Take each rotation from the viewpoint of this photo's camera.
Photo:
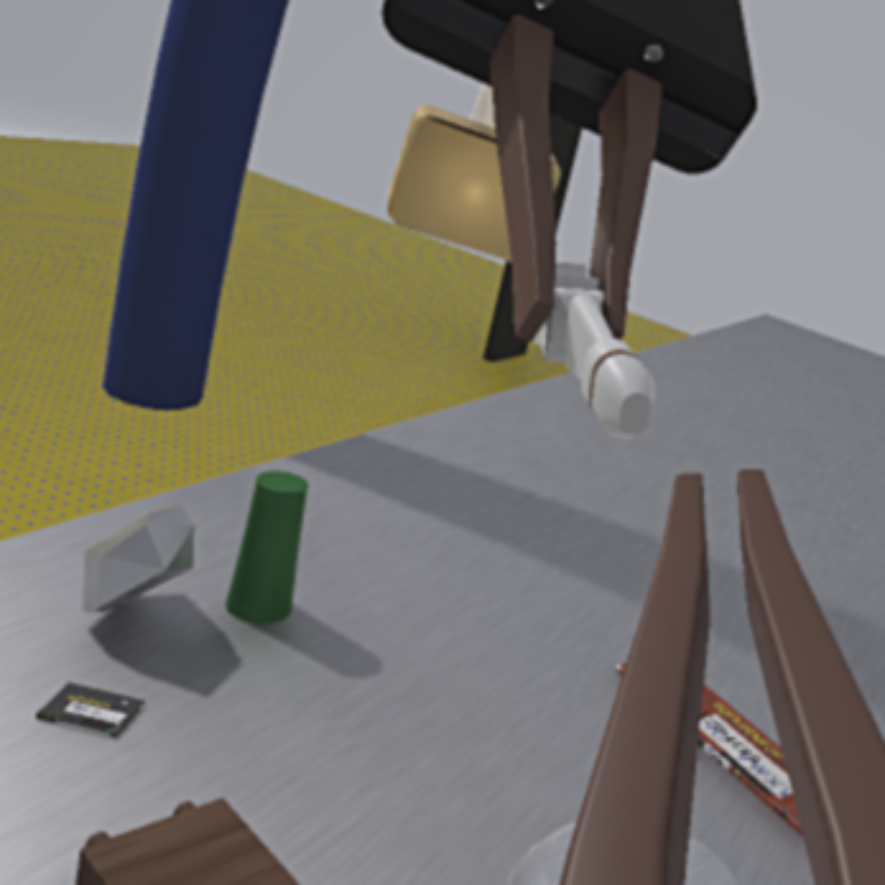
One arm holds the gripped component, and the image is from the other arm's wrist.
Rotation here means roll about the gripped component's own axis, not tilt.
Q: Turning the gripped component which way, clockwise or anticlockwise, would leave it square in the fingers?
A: Clockwise
